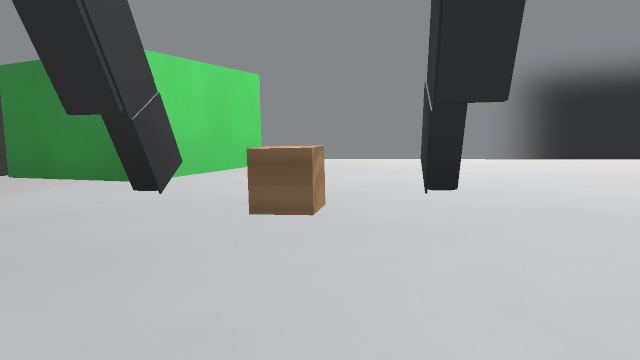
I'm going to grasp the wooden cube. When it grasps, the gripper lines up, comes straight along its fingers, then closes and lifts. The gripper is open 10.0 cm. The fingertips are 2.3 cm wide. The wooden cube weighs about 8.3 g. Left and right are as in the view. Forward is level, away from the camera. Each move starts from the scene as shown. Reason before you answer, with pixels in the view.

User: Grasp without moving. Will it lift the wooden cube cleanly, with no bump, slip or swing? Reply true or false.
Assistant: Open fingertips: [172, 177] and [422, 175]
Their height above the table: 1.2 cm
Way in: clear.
The fingers overlap it by 1.8 cm from their tips.
Width at the pads: 2.4 cm
Once gripped, the pads press on it head-on.
Weight: about 8.3 g
Center of mass: [288, 178]
The pads can hold that.
Answer: true

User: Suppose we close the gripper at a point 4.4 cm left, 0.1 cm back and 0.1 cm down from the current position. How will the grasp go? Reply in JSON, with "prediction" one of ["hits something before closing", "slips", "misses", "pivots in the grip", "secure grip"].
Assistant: Open fingertips: [62, 181] and [304, 180]
Their height above the table: 1.2 cm
Way in: a finger hits the wooden cube at [311, 147].
Answer: {"prediction": "hits something before closing"}
